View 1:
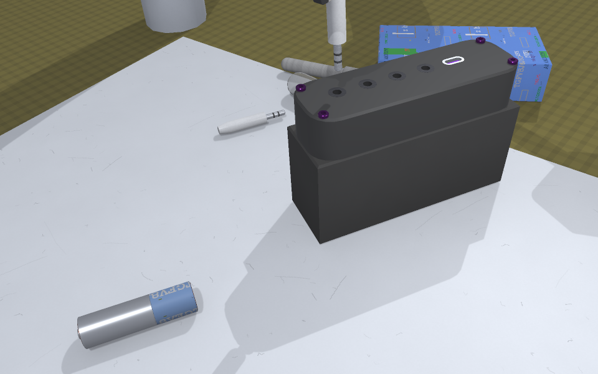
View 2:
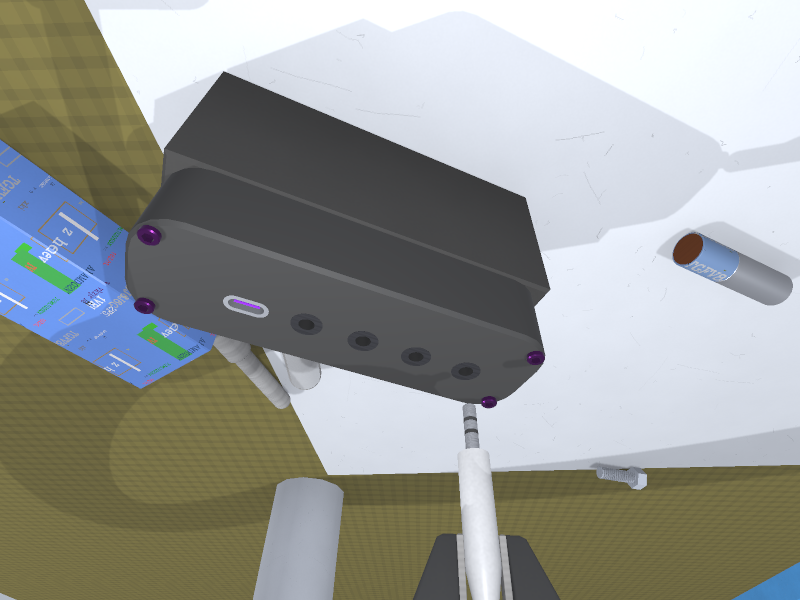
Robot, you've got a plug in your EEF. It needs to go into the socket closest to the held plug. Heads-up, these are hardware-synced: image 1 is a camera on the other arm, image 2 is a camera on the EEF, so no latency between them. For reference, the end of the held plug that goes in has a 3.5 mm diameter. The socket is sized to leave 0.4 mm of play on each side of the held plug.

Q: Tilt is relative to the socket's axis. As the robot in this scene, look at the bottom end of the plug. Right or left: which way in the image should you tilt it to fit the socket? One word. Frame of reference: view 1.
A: left
